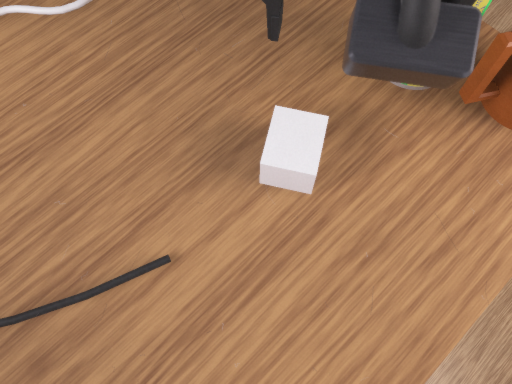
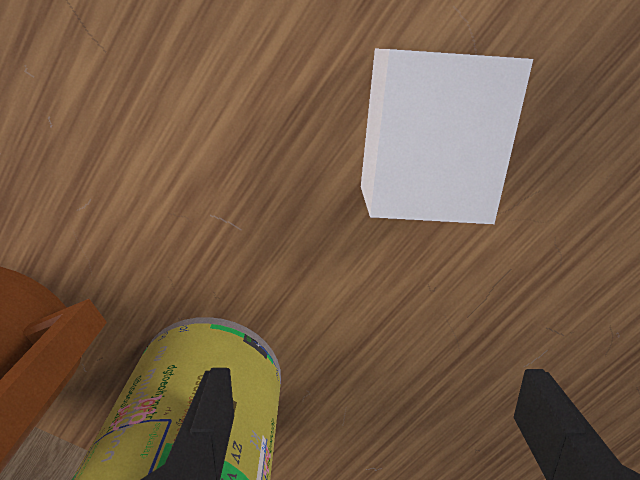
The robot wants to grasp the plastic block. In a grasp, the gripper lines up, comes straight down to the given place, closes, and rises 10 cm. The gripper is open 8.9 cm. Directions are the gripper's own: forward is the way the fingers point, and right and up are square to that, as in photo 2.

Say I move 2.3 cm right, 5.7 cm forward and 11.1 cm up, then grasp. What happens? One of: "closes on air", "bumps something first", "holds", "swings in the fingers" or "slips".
closes on air

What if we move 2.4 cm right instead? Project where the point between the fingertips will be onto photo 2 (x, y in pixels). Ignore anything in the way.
(452, 393)

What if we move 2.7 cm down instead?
(371, 454)

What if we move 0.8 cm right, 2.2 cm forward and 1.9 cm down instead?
(388, 392)

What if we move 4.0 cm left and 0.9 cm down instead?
(247, 415)

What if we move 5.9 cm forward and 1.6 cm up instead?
(361, 263)
